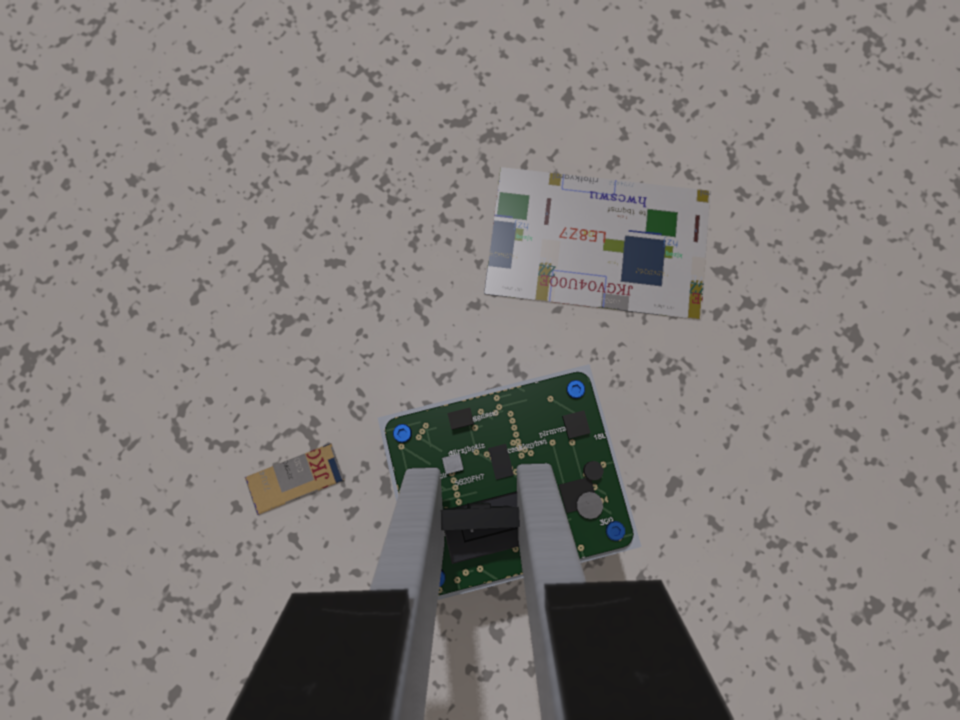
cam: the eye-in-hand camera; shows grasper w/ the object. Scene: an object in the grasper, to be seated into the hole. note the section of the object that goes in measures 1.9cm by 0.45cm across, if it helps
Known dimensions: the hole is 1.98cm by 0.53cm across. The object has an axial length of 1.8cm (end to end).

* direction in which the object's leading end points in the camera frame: [-0.08, 0.18, 0.98]
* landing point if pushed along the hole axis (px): [475, 514]
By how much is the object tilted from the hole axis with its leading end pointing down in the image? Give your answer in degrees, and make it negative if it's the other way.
1
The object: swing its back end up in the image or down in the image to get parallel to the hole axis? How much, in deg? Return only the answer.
down, 1 deg
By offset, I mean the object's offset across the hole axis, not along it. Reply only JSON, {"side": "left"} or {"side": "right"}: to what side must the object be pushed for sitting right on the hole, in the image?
{"side": "right"}
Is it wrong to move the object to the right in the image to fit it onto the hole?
No
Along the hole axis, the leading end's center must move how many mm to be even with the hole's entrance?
Unclear when looking along the axis: about 0 to 17 mm. A look from the side would settle it.
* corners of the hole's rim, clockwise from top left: [459, 524], [526, 507], [531, 525], [464, 542]
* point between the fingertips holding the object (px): [480, 506]
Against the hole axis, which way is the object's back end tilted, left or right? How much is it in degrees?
right, 6 deg
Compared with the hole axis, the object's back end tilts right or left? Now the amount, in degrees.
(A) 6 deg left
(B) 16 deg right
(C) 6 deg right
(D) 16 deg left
C
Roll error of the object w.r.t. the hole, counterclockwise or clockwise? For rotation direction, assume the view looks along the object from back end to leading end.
clockwise
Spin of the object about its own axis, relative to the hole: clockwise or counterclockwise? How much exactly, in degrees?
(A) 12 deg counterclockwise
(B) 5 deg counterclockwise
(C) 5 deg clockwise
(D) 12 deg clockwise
D
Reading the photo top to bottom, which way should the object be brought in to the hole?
Toward the bottom
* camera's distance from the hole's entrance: 19.2 cm
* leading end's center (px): [475, 514]
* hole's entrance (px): [495, 525]
